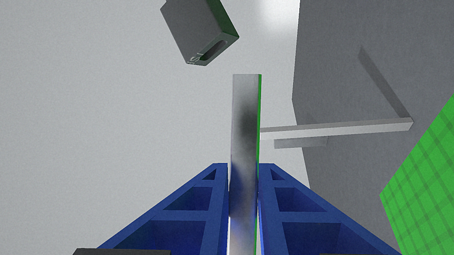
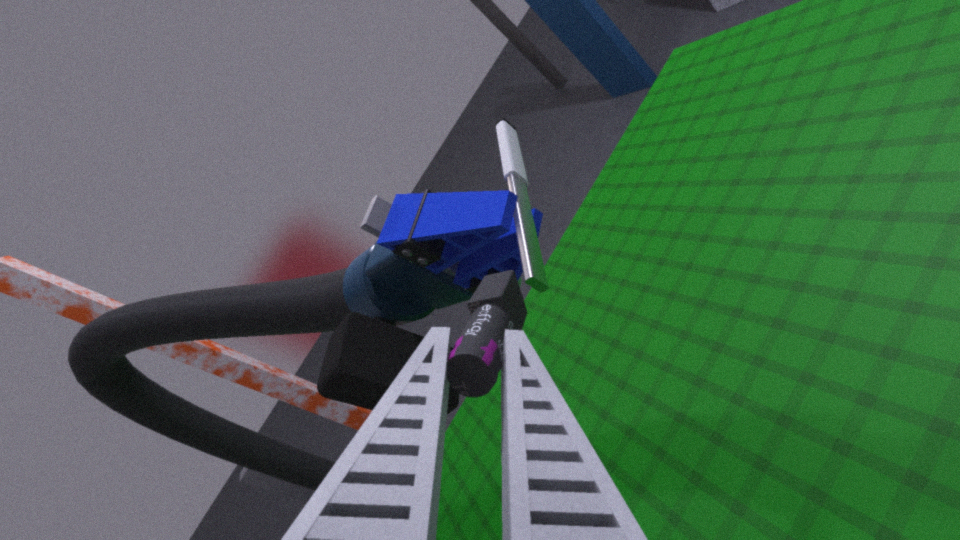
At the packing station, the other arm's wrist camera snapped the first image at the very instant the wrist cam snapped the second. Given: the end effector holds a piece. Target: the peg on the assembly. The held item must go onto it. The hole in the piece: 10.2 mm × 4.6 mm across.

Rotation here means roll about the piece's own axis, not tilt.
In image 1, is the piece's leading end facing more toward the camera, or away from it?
toward

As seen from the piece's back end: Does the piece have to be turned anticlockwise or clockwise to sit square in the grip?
clockwise
